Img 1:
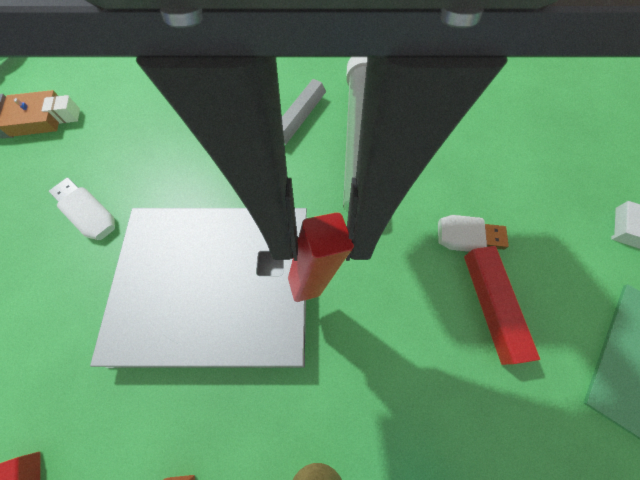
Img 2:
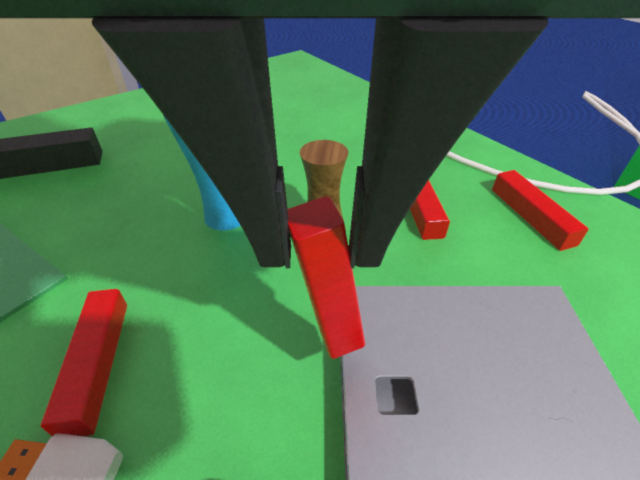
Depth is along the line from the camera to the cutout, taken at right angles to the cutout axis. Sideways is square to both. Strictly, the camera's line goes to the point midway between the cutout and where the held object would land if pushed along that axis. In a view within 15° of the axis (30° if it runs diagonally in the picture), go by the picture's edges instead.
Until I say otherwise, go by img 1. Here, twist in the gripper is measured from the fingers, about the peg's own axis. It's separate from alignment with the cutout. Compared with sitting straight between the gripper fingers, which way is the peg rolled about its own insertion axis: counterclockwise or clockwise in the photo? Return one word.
counterclockwise
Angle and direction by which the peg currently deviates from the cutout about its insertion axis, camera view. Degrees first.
17° counterclockwise
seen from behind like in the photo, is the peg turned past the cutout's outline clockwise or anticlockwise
anticlockwise
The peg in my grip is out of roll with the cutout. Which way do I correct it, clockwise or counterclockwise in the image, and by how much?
Clockwise, by 17°.
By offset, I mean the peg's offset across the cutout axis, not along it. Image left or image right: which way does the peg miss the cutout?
Image right
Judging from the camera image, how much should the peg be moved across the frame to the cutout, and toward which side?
11.2 mm toward the left
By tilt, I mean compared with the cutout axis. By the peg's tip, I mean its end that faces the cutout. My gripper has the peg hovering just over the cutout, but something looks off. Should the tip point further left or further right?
Further right.
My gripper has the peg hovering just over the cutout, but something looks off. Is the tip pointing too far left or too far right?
Too far left.
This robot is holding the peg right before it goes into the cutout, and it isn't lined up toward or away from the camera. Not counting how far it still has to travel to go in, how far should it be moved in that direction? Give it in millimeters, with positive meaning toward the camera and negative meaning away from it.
-19.1 mm
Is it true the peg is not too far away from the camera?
Yes
